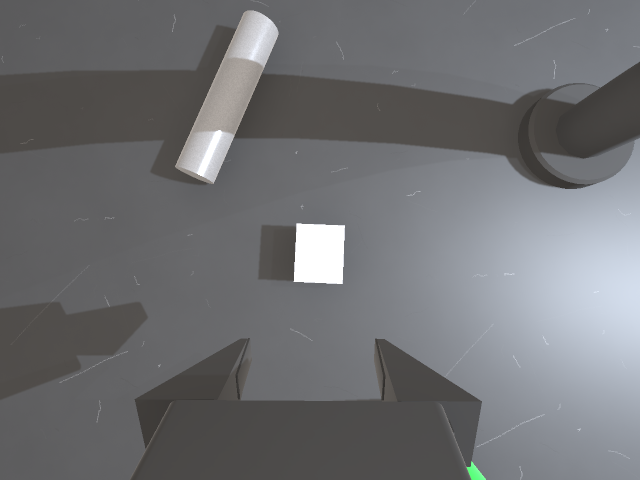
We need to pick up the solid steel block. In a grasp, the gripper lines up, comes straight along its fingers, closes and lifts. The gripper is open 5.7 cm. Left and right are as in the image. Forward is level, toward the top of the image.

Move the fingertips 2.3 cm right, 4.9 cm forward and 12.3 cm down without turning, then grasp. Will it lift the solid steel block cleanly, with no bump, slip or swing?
No

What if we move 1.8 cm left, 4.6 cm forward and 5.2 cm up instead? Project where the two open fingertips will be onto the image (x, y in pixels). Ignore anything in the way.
(167, 238) and (338, 238)

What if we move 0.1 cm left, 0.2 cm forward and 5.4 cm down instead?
(267, 328) and (361, 328)

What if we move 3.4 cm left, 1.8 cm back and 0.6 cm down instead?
(181, 385) and (300, 385)

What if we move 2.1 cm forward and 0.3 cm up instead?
(250, 303) and (374, 303)
